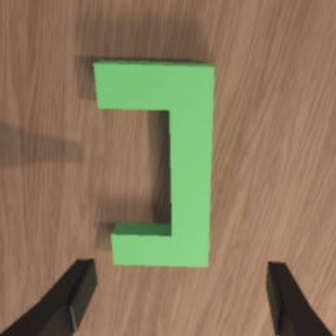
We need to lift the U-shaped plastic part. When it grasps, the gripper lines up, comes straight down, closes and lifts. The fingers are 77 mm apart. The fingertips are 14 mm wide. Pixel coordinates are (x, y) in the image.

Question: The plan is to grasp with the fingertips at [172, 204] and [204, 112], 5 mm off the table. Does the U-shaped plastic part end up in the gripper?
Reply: No.
